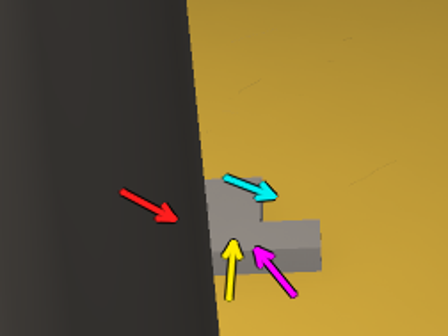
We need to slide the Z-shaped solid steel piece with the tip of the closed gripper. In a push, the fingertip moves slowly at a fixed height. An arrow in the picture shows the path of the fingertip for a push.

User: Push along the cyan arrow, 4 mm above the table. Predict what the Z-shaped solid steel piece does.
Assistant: It slides, and turns clockwise by about 15° (seen from above).
